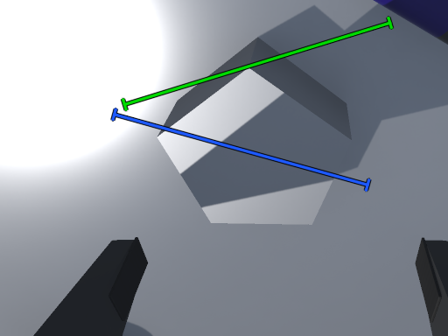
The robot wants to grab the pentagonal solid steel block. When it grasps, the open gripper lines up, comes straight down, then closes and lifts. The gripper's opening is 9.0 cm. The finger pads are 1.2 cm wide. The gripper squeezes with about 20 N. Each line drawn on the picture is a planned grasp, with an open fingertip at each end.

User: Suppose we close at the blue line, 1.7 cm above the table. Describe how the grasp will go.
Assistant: It's held firmly, and lifts cleanly.
